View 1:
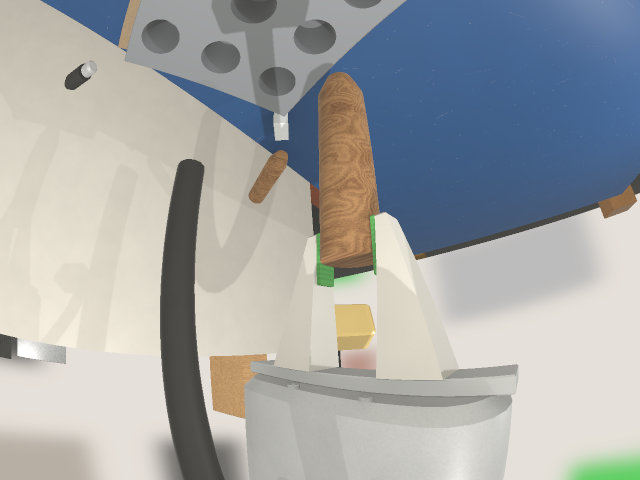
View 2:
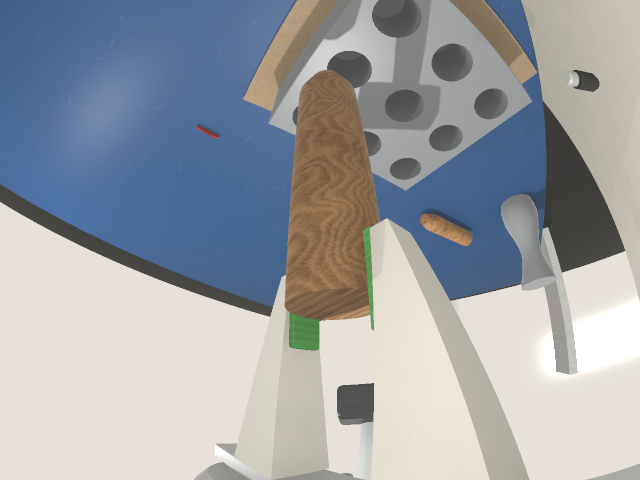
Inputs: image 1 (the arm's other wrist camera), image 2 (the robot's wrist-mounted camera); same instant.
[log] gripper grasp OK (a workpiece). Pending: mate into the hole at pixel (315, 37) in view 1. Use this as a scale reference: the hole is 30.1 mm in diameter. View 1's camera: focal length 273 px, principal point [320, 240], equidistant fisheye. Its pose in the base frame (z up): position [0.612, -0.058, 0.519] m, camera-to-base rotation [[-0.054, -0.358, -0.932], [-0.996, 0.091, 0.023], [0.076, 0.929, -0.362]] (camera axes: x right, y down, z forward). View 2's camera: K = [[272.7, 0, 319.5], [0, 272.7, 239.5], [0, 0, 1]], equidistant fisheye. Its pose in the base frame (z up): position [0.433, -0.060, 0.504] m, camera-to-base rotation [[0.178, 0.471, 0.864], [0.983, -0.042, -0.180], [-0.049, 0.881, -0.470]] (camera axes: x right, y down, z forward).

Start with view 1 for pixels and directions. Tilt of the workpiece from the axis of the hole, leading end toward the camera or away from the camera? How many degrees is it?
toward, 2°

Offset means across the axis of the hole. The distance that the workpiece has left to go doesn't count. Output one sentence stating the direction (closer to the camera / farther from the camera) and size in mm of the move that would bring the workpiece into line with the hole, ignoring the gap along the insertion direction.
Move it 15.0 mm closer to the camera.

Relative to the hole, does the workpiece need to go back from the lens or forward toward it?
Forward toward the lens, 15.0 mm.

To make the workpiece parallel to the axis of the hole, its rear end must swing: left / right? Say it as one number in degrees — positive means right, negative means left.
4

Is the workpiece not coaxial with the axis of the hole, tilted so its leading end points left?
no

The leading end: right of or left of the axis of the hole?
right

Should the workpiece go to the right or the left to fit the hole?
It should go to the left.

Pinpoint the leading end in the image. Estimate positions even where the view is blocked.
[339, 82]

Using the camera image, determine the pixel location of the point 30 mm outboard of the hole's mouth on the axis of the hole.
[318, 57]

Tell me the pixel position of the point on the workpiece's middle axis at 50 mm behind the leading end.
[344, 139]

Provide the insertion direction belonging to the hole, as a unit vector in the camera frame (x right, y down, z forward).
[-0.08, -0.93, 0.36]

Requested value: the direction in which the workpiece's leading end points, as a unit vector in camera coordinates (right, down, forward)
[-0.01, -0.95, 0.33]

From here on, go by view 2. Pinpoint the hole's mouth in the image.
[349, 70]

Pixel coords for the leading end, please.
[326, 83]

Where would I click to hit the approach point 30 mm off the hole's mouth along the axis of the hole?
[351, 92]

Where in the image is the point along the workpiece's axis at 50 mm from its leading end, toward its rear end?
[330, 140]

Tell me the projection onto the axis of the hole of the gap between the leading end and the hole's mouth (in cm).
4.15 cm

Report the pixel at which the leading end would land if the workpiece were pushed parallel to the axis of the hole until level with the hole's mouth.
[328, 54]

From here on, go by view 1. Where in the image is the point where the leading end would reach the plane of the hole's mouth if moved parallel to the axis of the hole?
[332, 51]

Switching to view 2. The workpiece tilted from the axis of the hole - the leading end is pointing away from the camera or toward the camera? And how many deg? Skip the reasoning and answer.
away, 3°

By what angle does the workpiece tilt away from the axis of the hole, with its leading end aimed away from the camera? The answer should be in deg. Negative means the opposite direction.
3
